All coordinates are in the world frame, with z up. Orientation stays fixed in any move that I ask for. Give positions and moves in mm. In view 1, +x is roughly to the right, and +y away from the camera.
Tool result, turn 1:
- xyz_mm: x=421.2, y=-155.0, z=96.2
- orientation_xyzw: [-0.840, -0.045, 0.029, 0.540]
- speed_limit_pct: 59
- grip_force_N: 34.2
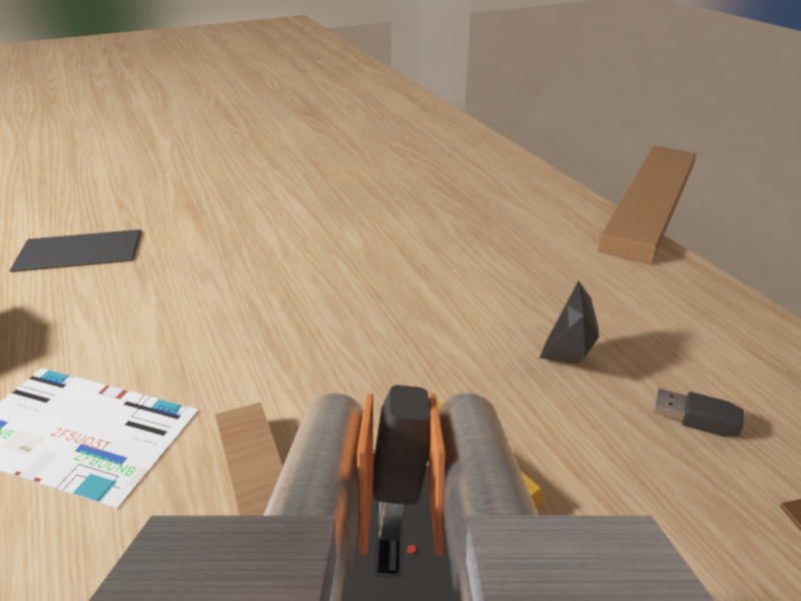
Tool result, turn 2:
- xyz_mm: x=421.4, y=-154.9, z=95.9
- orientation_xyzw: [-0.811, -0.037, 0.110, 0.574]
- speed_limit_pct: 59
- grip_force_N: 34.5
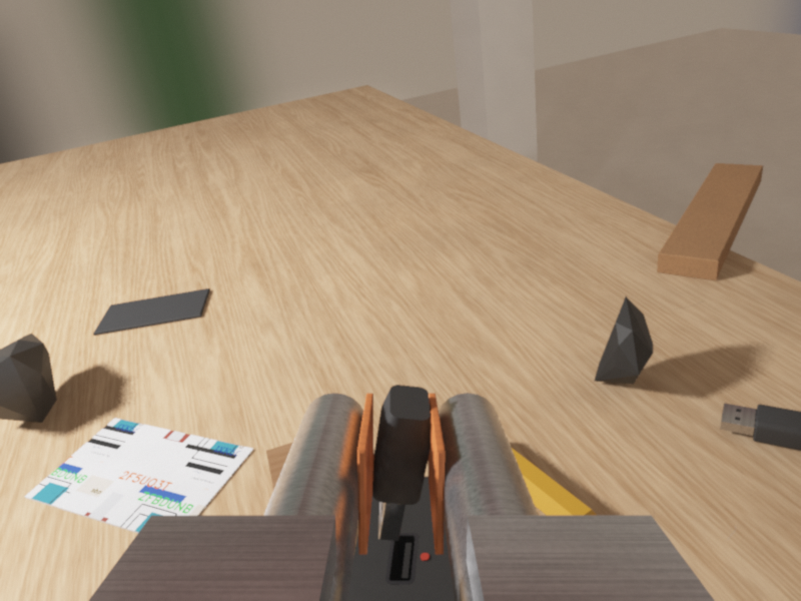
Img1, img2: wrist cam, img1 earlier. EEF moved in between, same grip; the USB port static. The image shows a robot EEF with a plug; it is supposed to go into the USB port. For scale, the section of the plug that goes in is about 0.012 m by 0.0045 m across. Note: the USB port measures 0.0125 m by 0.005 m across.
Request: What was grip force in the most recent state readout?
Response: 34.5 N
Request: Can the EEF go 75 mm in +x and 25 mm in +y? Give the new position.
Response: x=496.4, y=-129.9, z=95.9
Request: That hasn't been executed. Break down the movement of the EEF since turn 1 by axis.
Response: x=0.2, y=0.1, z=-0.3
